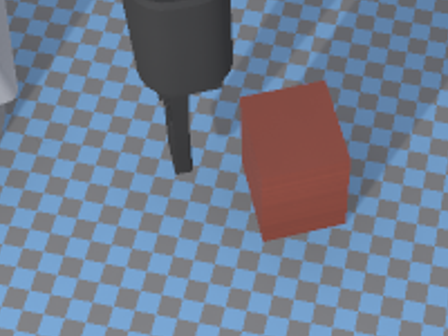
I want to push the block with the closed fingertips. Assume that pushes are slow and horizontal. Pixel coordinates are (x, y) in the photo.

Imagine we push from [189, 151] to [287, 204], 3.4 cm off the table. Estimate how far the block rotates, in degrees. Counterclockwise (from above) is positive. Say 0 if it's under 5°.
28
